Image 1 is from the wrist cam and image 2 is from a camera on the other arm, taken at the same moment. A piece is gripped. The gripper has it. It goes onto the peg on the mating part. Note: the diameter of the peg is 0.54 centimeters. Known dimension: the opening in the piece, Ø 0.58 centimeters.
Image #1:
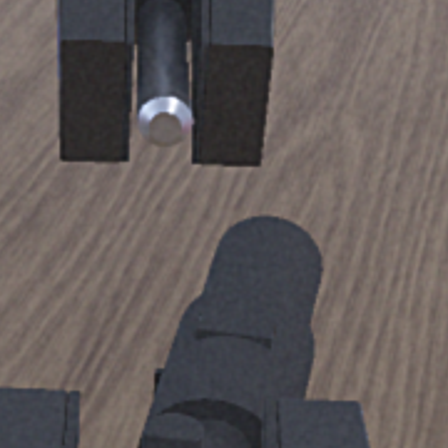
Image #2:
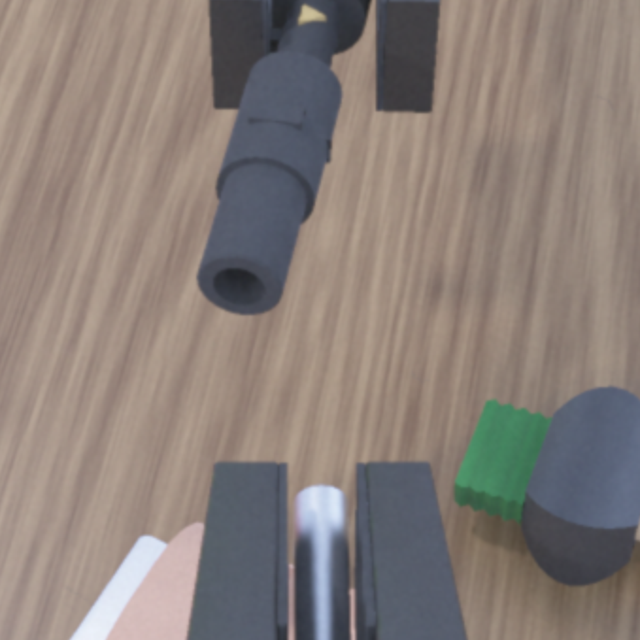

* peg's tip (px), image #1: (165, 126)
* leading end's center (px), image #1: (269, 262)
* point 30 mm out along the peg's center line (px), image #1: (171, 271)
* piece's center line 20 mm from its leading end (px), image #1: (236, 378)
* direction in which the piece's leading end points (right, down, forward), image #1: [0.17, -0.46, 0.87]
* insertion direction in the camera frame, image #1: [-0.02, -0.47, 0.88]
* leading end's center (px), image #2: (239, 286)
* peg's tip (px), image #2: (320, 493)
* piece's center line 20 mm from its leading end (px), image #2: (274, 162)
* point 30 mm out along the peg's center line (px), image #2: (318, 271)
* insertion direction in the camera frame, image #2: [0.00, 0.77, -0.63]
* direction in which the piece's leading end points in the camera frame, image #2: [-0.18, 0.75, -0.63]
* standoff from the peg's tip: 27.8 mm
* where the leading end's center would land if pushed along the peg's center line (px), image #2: (234, 494)
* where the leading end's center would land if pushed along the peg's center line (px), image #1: (253, 129)
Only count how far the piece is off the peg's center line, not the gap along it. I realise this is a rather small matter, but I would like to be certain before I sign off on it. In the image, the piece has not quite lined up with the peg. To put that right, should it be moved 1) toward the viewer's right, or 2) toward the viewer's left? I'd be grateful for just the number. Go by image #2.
1
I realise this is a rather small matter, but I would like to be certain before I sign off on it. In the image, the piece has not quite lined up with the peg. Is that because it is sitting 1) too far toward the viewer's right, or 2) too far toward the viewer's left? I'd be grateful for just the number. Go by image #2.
2
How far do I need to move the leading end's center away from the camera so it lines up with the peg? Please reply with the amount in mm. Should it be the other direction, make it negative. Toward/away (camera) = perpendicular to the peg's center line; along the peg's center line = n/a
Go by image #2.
-0.1
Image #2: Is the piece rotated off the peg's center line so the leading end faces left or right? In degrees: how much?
11° left
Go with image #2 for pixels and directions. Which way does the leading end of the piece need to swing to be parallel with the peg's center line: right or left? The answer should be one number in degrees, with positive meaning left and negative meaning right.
-11
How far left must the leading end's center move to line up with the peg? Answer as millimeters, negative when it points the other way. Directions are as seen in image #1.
+8.5
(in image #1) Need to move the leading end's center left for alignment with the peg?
yes
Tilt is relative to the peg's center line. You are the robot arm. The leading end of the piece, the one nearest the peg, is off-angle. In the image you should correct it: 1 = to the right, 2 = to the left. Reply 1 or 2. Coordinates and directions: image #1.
2
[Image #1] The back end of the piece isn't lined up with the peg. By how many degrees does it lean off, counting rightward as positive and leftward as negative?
-11°
